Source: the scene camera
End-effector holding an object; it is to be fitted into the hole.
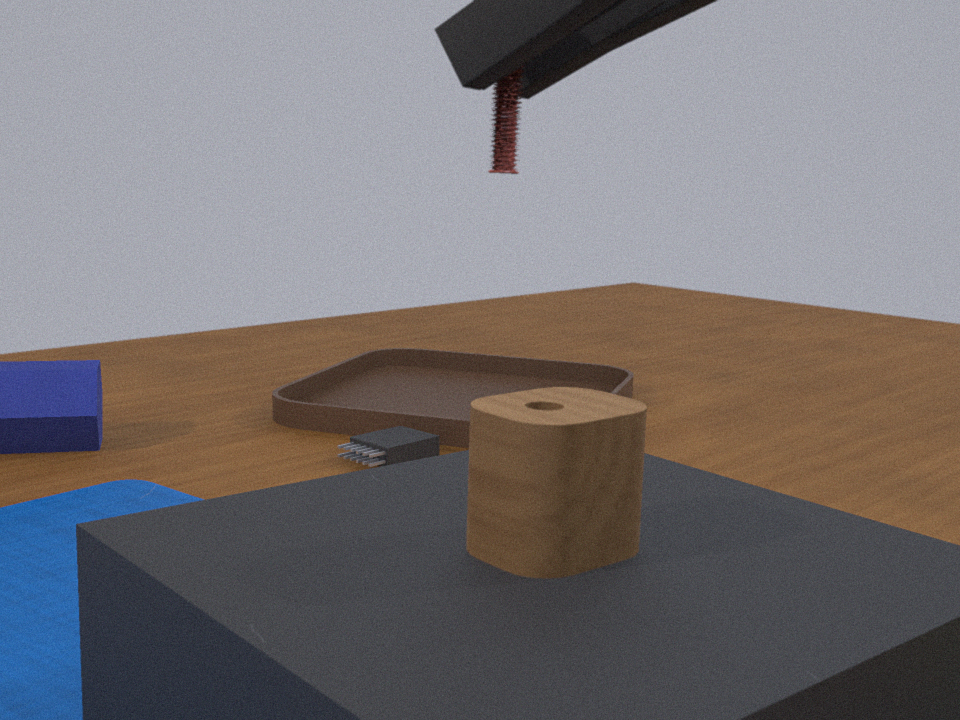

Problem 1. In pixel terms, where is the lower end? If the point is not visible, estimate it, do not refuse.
x=503, y=173
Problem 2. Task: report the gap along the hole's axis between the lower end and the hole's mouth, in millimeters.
43.2 mm
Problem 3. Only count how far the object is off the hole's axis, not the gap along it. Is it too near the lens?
No
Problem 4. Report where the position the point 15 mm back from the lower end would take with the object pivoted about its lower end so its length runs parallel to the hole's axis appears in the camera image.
x=506, y=91
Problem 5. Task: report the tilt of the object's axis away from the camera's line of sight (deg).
89.5°
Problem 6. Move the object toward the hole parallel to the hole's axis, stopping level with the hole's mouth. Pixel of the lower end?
x=496, y=397
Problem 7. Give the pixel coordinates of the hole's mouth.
x=544, y=405
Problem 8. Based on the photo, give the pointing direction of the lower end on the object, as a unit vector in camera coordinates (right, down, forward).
[-0.04, 0.99, 0.17]
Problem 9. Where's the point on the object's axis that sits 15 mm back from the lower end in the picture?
x=507, y=91
